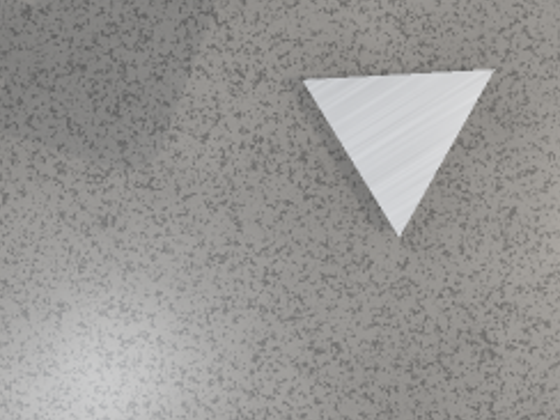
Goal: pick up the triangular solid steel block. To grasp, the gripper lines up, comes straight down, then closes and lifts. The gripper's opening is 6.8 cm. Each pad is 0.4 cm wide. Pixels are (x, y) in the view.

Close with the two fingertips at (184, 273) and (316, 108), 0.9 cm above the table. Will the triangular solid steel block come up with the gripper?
No
